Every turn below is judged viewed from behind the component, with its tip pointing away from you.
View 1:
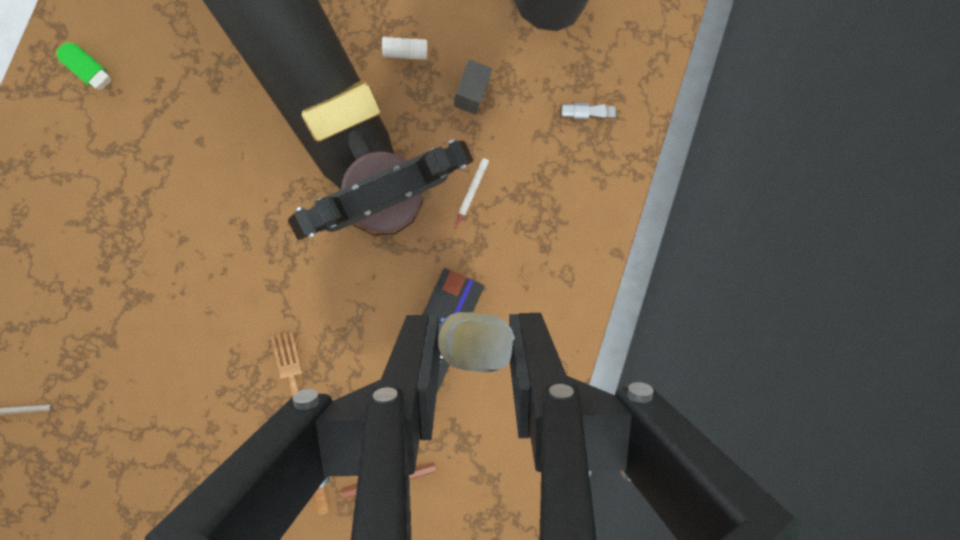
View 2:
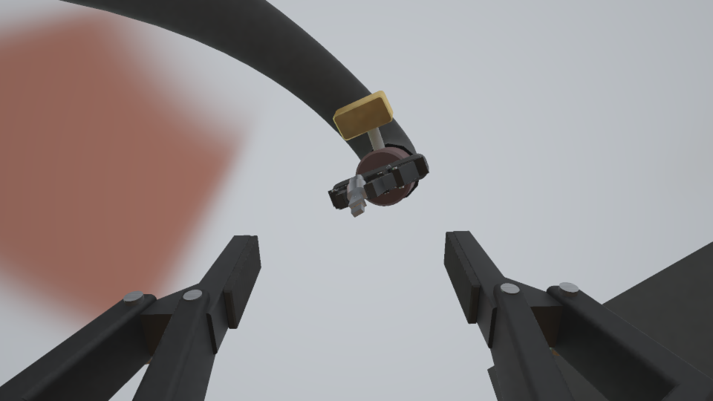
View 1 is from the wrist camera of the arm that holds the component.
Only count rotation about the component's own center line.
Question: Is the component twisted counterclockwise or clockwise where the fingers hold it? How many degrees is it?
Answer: 8 deg clockwise
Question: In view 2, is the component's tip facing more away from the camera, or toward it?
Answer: Toward
